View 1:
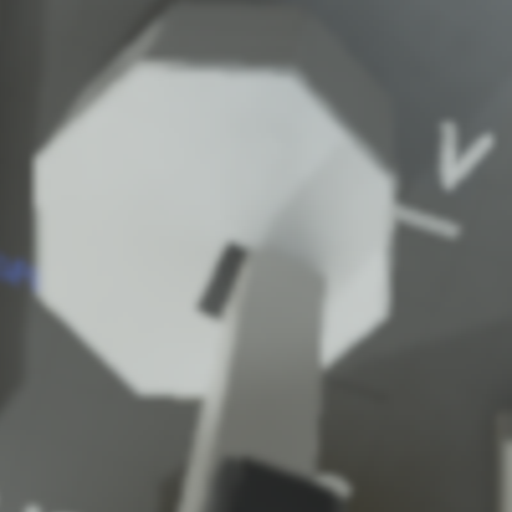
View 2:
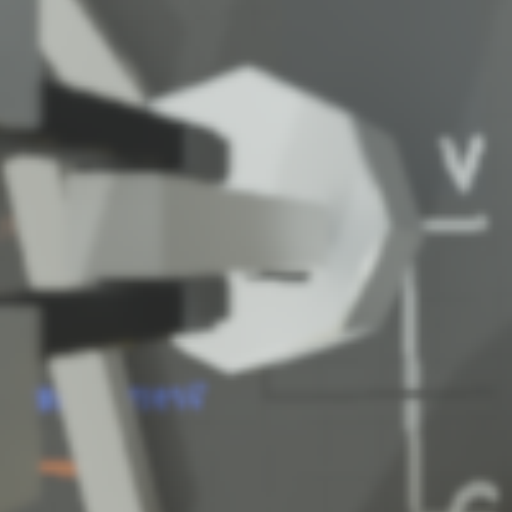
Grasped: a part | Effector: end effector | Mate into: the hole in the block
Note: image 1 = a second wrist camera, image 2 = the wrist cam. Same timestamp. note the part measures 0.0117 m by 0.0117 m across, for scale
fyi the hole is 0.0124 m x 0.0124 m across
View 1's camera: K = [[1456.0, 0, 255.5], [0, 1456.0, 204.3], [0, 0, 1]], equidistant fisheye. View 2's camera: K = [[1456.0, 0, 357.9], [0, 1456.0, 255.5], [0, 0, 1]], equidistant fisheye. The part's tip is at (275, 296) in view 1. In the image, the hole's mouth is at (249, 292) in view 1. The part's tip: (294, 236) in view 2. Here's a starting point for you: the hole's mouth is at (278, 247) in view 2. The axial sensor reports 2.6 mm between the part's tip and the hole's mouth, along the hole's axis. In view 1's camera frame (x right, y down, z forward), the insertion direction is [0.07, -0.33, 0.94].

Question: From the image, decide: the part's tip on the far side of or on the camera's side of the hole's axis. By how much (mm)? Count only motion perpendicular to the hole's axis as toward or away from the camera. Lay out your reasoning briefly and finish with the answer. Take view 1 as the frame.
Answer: View 1: tip at (275, 296), hole at (249, 292)
View 2: tip at (294, 236), hole at (278, 247)
Let g be the gap along the axis, d the offset away from view 1's camera, and s the offset to the right in view 1
s ≈ 3.8 mm
In view 1 it looks -0.2 mm out along the axis: 0.39 g + 0.92 d - 0.02 s = -0.2
In view 2 it looks -2.3 mm across the axis (down is positive): 0.96 d - 0.29 s = -2.3
Solving: g = 2.6 mm, d = -1.2 mm
Answer: 1.2 mm to the camera's side

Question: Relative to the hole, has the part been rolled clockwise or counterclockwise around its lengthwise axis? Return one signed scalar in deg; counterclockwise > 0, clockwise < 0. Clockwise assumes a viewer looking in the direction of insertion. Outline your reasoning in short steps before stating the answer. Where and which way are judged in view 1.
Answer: Across its tip, its midline runs from (236, 282) to (313, 310)
Matched to the hole, that would run from (237, 279) to (312, 313)
So it's rolled about 3° counterclockwise
Answer: 3

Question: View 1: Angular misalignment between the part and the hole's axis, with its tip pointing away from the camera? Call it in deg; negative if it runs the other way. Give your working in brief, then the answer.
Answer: If it were straight, the part would be seen about 23° from end-on
It's seen about 24° from end-on
Its tail end leans 24 - 23 = 1° away from the camera, so its tip points towards the camera
Answer: -1
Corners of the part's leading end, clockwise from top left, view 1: (251, 246), (329, 275), (298, 345), (222, 316)
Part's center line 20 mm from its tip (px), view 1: (266, 359)
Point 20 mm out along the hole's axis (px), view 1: (237, 351)
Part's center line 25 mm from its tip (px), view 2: (258, 234)
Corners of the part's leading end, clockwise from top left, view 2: (261, 203), (327, 202), (327, 269), (261, 269)
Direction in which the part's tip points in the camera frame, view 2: [0.18, 0.00, 0.98]
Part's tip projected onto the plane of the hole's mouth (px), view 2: (297, 236)
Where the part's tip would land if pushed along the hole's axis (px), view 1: (276, 289)
